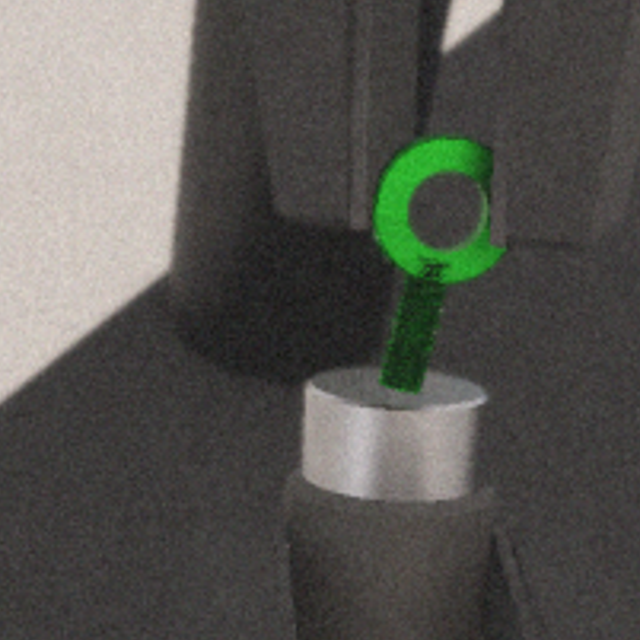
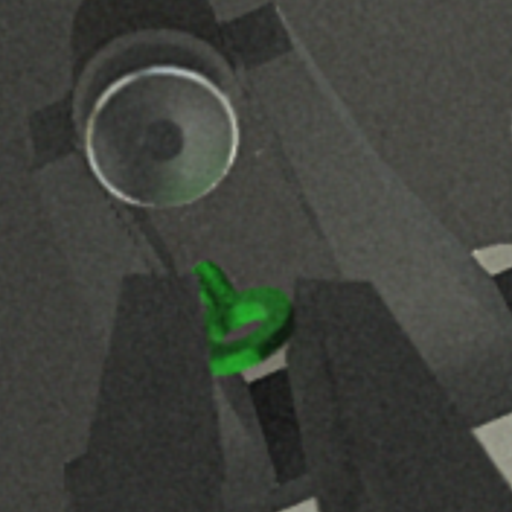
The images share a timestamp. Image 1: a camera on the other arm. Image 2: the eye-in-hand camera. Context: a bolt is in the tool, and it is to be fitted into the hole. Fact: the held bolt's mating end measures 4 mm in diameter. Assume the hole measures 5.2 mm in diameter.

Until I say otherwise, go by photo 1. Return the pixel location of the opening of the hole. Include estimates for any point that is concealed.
(397, 386)
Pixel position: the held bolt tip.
(399, 387)
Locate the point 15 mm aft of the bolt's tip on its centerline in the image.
(444, 213)
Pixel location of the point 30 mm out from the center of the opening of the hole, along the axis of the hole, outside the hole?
(419, 61)
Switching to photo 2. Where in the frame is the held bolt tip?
(206, 275)
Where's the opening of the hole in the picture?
(162, 140)
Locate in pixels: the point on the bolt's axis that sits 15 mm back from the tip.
(241, 329)
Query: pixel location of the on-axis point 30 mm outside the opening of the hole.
(182, 258)
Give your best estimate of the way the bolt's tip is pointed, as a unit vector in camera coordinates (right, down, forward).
[-0.26, -0.37, 0.89]
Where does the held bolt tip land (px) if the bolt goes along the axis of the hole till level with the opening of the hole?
(203, 262)
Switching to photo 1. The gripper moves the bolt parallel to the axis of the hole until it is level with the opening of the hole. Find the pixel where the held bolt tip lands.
(396, 427)
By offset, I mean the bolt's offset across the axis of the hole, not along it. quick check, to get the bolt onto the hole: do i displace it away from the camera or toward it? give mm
away from the camera, 17 mm
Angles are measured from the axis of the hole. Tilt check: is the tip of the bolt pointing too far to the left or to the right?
left
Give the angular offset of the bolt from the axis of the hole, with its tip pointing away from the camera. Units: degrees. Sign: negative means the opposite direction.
-1
